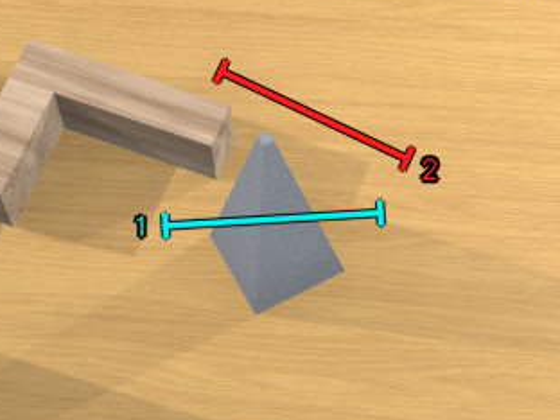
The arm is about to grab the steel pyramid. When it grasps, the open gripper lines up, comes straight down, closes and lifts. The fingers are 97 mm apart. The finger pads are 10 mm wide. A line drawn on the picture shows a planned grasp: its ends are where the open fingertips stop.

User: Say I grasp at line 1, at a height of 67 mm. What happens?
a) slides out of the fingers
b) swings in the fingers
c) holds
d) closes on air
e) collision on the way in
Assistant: a
